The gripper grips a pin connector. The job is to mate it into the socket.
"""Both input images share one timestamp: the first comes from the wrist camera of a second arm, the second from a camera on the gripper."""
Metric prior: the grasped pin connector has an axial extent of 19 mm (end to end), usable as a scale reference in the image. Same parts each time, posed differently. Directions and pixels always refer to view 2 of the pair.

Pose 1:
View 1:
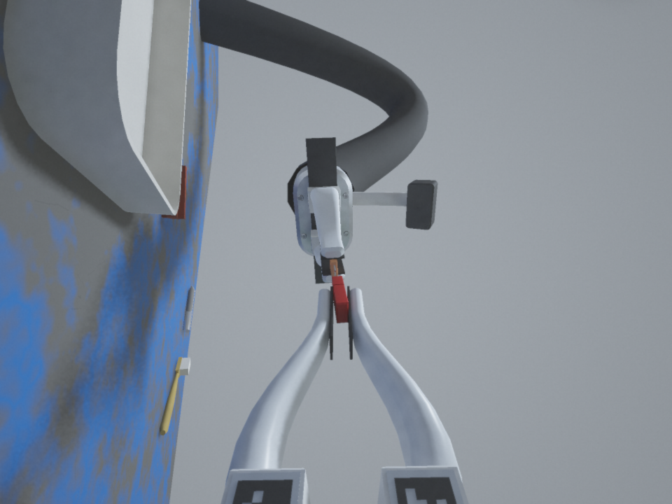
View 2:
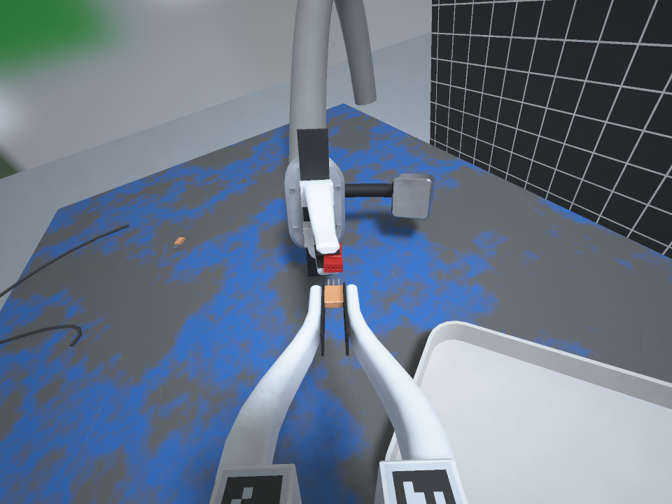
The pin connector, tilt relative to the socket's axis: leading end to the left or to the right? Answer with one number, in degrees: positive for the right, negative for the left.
0
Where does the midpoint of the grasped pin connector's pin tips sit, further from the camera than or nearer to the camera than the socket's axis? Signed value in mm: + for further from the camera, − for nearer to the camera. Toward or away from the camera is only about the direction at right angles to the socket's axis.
0
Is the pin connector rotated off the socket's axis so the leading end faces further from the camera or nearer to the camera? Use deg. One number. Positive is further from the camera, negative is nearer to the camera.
0
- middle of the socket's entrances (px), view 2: (333, 268)
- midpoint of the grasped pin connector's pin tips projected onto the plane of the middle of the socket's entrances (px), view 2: (333, 268)
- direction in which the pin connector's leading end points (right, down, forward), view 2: [-0.03, -0.52, 0.86]
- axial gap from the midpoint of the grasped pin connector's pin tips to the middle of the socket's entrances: 10 mm

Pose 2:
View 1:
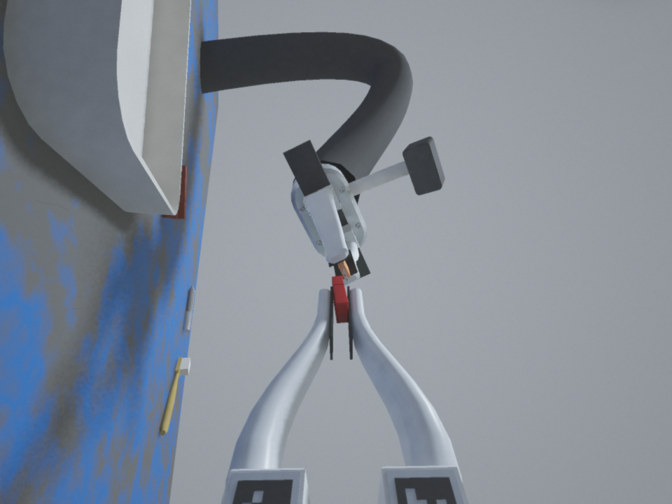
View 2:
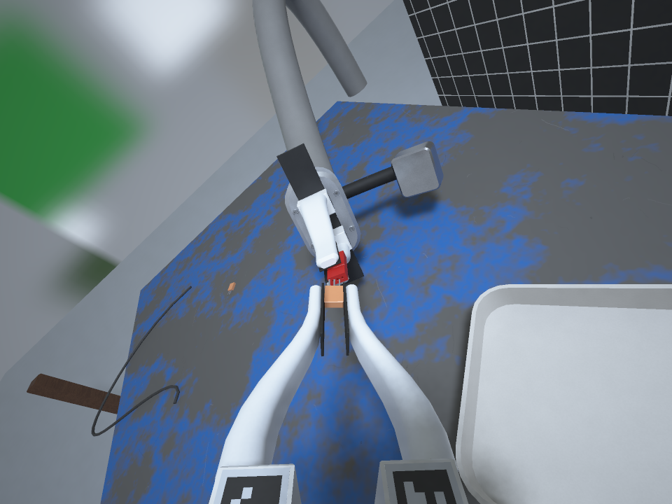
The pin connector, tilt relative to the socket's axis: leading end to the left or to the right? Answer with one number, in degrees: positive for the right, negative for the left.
2
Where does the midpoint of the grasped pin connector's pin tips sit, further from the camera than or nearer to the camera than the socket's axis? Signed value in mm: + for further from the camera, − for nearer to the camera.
-5
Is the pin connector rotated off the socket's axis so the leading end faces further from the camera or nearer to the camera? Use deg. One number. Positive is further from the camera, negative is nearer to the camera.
0
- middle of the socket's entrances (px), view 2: (337, 279)
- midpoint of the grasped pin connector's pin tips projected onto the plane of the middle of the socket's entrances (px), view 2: (334, 272)
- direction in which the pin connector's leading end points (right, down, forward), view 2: [0.00, -0.51, 0.86]
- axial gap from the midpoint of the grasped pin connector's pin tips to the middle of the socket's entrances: 7 mm

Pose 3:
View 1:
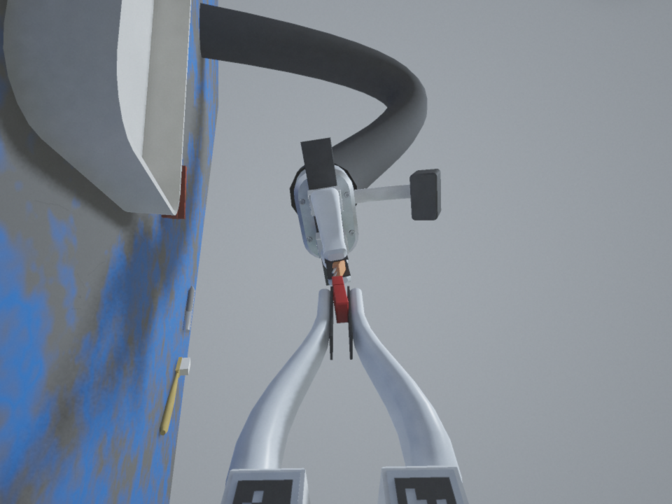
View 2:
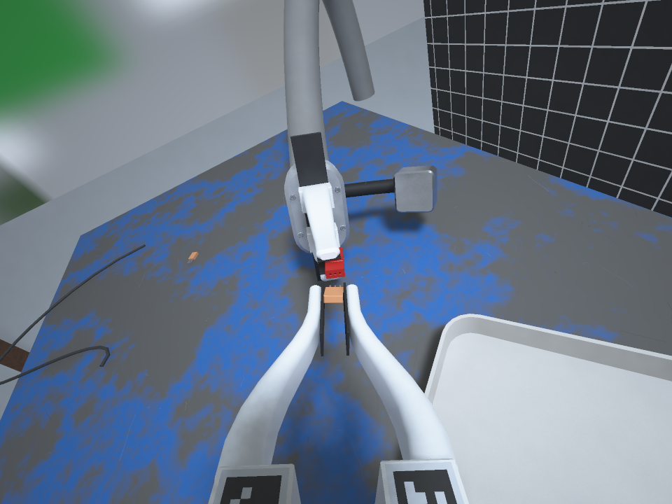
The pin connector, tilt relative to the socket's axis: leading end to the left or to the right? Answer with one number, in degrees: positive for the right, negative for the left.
3
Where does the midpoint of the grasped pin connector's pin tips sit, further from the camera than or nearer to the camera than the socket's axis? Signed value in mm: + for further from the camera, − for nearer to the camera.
1
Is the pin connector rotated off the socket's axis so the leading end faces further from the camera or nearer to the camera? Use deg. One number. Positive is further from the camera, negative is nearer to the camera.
19
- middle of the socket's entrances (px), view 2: (335, 273)
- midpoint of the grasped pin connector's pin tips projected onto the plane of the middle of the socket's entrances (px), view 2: (335, 275)
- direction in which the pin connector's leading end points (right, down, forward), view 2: [0.04, -0.22, 0.98]
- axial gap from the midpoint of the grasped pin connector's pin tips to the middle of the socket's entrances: 9 mm

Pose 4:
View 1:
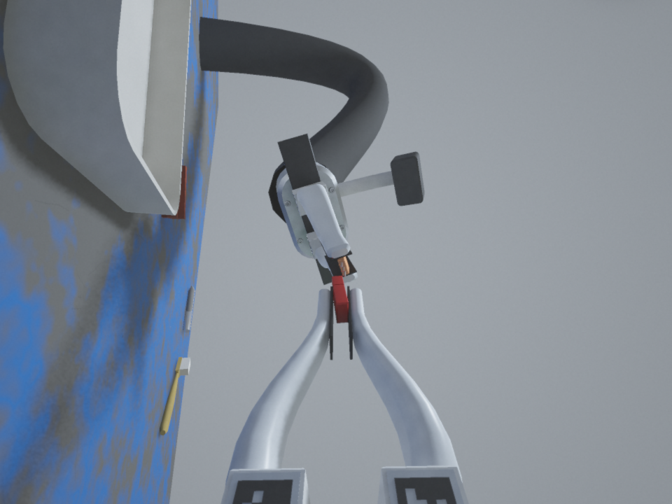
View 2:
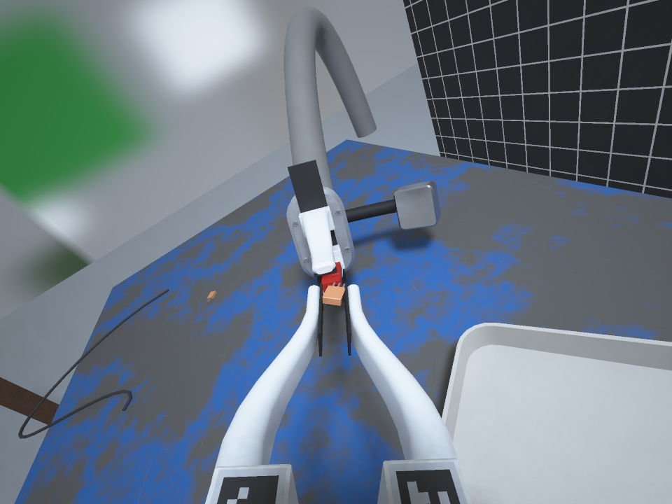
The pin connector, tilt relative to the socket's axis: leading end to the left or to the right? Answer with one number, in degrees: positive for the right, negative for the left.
11
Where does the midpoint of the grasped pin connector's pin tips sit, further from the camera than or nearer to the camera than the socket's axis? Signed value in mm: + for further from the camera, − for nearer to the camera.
-5
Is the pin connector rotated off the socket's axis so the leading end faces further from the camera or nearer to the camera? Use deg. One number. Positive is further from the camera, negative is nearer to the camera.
4
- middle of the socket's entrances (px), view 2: (331, 286)
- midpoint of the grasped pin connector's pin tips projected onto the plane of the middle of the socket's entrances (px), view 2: (339, 279)
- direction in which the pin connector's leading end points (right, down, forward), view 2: [0.19, -0.33, 0.92]
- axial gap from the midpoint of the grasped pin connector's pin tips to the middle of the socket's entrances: 5 mm

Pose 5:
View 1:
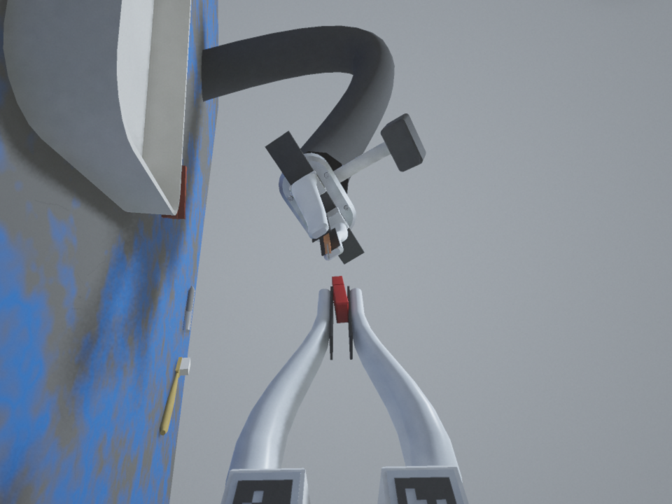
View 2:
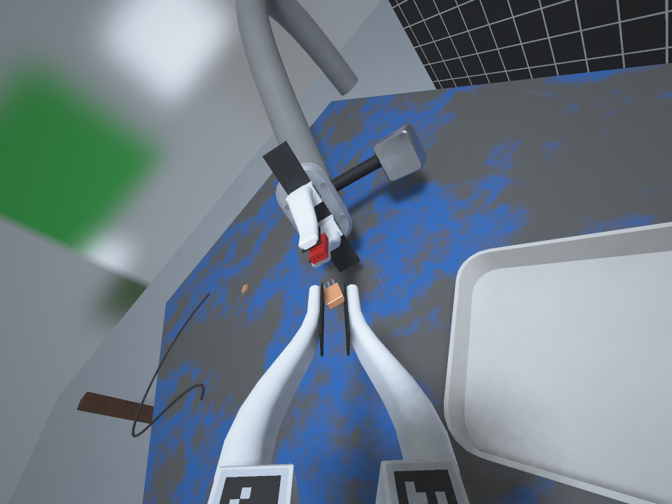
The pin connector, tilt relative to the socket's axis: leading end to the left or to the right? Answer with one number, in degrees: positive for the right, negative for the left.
-11
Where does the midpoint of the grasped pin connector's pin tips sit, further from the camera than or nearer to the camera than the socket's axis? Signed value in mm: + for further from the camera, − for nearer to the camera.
-1
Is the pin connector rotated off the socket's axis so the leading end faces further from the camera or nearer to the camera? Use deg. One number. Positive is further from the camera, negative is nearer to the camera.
7
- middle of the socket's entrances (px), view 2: (318, 257)
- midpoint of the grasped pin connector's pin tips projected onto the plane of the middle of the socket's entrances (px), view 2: (328, 256)
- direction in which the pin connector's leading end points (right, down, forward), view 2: [-0.22, -0.39, 0.89]
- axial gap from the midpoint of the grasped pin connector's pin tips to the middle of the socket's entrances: 25 mm

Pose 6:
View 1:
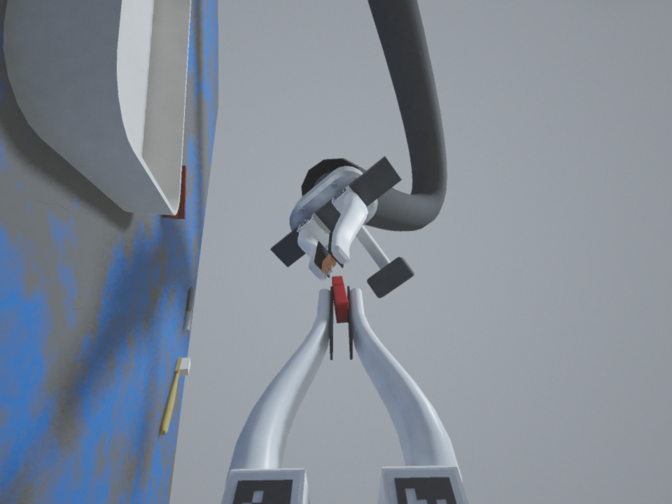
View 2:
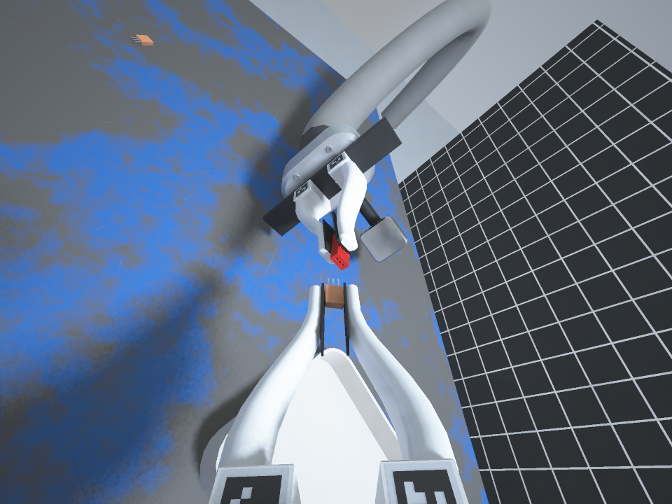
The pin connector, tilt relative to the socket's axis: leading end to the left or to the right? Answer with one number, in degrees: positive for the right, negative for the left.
-5
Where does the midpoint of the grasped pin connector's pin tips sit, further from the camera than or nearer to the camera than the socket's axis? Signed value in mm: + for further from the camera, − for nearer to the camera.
2
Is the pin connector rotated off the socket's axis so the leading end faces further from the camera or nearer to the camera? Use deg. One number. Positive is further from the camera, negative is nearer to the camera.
1
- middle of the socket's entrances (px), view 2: (339, 262)
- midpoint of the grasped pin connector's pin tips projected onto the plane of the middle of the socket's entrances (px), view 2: (334, 265)
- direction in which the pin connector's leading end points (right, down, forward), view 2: [-0.04, -0.56, 0.83]
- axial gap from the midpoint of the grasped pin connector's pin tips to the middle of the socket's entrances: 12 mm
